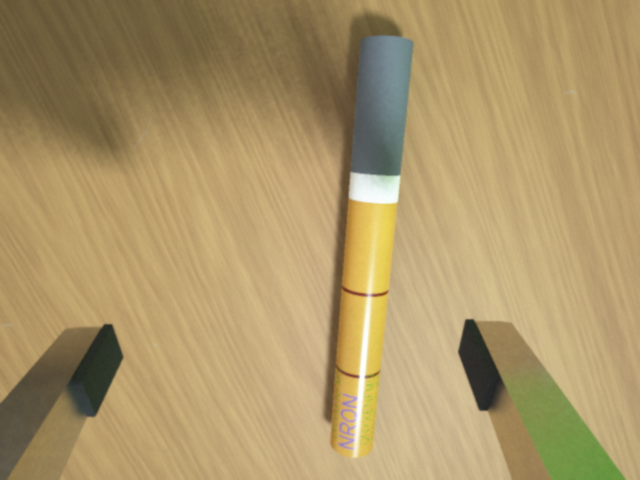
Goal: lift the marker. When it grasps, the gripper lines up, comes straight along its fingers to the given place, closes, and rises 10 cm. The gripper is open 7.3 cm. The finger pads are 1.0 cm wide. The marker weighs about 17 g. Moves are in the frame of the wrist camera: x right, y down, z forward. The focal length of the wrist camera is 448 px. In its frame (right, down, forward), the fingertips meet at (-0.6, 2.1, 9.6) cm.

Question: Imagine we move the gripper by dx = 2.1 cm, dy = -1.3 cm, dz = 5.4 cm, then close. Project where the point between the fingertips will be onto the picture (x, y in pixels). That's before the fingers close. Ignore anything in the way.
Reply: (363, 263)

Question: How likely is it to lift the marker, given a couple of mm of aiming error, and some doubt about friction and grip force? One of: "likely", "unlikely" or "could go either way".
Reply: likely

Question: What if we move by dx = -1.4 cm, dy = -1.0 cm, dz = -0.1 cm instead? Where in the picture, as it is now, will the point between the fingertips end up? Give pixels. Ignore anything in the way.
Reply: (224, 293)

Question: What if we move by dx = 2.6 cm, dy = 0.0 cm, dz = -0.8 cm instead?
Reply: (421, 346)
